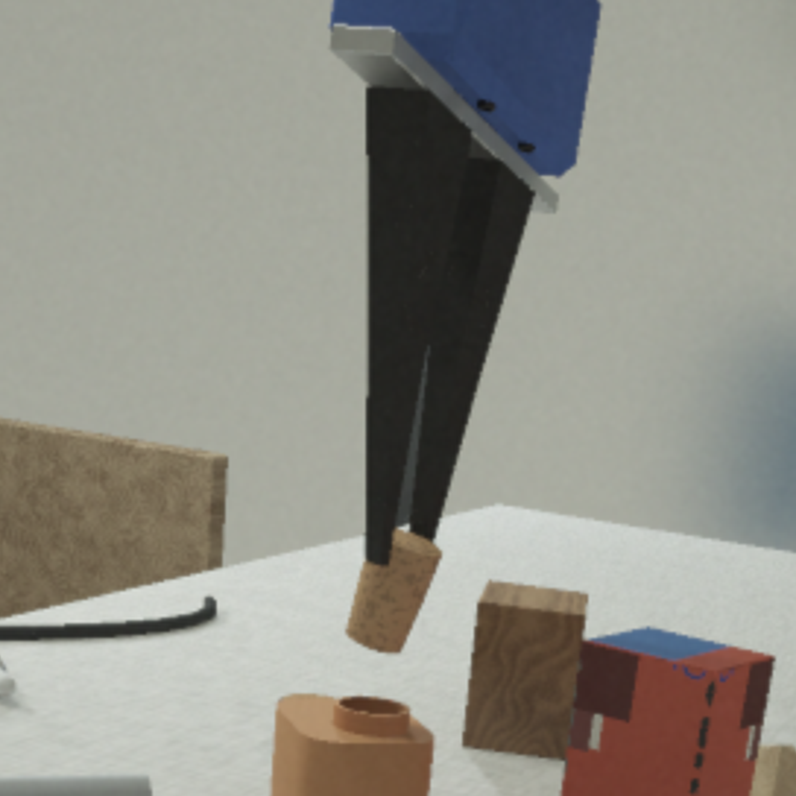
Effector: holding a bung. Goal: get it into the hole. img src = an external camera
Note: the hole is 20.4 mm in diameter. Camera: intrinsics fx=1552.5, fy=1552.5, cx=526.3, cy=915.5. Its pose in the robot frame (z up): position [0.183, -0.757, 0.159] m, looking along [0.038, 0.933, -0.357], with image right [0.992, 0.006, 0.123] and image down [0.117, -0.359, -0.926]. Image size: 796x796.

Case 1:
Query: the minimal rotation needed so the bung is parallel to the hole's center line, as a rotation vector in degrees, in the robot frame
[-5, -14, 0]

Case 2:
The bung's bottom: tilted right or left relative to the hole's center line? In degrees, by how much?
Left, 13°

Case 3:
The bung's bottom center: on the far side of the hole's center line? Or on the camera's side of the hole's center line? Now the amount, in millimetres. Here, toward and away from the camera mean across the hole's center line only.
Can't tell exactly from this view: probably between 1.0 mm to the far side and 16.0 mm to the far side. A closer look or another angle would help.

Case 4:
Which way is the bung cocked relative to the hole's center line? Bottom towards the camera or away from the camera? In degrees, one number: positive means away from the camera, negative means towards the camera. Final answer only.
6

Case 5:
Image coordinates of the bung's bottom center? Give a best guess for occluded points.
[373, 641]

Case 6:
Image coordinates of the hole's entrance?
[372, 705]

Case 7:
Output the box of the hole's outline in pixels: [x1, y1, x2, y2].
[339, 696, 406, 714]

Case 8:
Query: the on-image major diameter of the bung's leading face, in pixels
60 px

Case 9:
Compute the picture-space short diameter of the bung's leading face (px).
18 px

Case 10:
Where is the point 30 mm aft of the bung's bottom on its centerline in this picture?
[406, 547]

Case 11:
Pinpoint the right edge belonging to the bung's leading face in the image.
[401, 650]

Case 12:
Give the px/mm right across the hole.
3.3

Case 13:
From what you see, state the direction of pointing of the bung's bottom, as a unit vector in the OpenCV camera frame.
[-0.35, 0.84, 0.41]

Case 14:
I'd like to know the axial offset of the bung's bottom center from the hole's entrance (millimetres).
18.5 mm

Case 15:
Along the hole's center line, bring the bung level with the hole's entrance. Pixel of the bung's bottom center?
[368, 701]

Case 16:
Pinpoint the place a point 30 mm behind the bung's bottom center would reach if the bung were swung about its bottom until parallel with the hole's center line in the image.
[382, 539]

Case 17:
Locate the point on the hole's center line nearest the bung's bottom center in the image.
[378, 644]
